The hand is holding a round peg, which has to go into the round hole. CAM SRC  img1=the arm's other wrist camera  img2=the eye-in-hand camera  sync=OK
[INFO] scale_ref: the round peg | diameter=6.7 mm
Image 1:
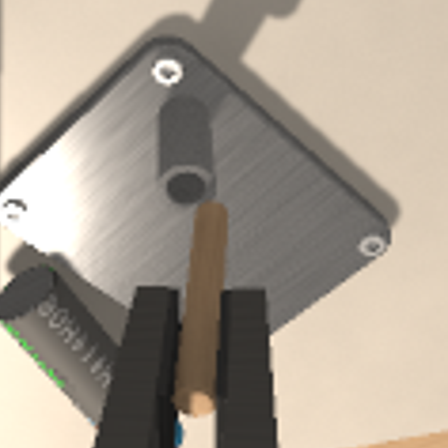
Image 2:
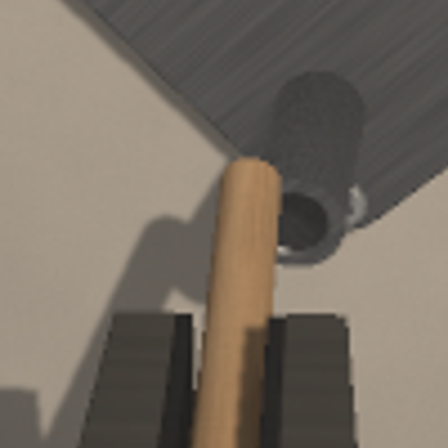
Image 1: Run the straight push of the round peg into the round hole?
Not yet. Tilt the round peg's back end 5.0° right and 3.3° away from the camera, pivoting on its tip. Shift the round peg 4.7 mm left and 5.7 mm toward the camera. Then push it straight in.
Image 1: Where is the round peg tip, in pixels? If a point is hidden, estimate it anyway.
[212, 213]
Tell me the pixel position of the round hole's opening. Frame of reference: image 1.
[186, 189]
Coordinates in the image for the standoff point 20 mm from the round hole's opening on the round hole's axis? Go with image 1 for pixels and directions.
[189, 253]
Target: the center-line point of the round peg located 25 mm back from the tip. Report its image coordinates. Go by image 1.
[205, 289]
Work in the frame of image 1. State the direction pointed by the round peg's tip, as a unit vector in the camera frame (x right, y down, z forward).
[0.02, -0.57, 0.82]
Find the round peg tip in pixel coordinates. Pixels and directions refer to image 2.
[250, 180]
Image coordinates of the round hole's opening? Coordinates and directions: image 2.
[294, 224]
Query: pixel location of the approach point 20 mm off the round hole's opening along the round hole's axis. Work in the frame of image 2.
[271, 325]
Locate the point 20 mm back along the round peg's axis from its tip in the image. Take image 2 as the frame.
[241, 288]
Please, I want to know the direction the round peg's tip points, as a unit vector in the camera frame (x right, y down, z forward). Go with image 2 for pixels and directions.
[0.02, -0.57, 0.82]
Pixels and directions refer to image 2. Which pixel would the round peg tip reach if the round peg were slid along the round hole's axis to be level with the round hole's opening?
[251, 178]
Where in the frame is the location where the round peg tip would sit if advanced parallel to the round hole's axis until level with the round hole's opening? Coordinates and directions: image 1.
[211, 211]
